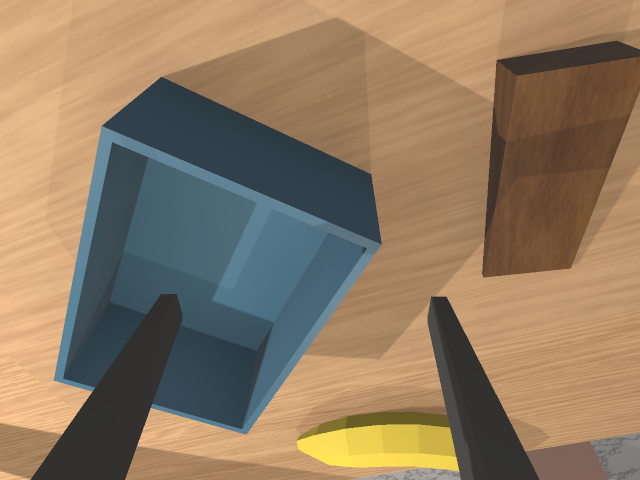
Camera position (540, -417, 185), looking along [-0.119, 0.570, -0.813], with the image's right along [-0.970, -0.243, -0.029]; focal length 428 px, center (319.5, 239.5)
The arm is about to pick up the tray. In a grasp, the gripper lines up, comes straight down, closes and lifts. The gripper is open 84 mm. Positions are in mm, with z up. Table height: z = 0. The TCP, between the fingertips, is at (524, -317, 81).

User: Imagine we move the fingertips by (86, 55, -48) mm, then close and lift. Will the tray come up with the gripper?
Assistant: Yes.

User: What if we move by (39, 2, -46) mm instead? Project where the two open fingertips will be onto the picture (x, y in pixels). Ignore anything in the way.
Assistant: (118, 212) and (318, 212)

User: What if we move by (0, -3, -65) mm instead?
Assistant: (221, 201) and (405, 201)

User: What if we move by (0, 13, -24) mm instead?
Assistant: (195, 285) and (405, 287)

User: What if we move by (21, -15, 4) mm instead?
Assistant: (108, 265) and (384, 267)
